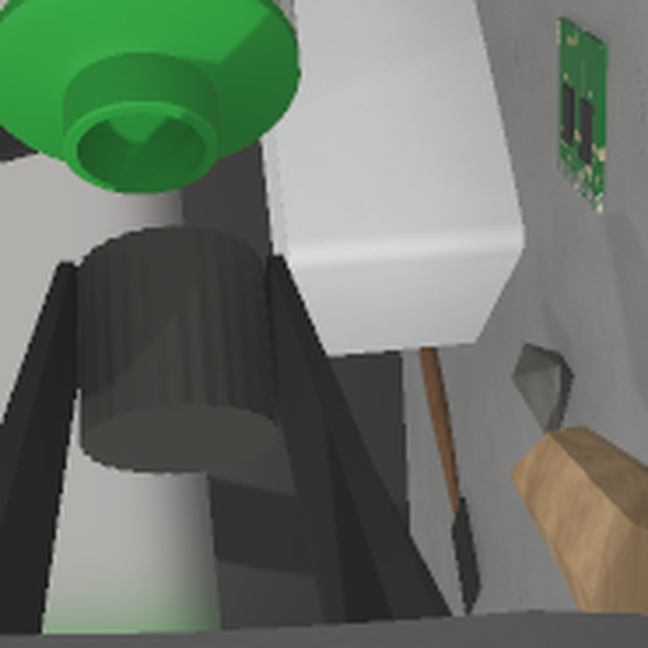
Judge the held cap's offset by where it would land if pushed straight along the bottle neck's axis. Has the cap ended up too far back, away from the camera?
Yes
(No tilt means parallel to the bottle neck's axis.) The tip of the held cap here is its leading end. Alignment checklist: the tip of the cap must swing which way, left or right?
right
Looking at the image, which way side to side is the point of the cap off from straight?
Left
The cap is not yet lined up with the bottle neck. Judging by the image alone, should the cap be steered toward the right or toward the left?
Toward the left
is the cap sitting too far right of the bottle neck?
yes
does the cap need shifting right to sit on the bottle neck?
no
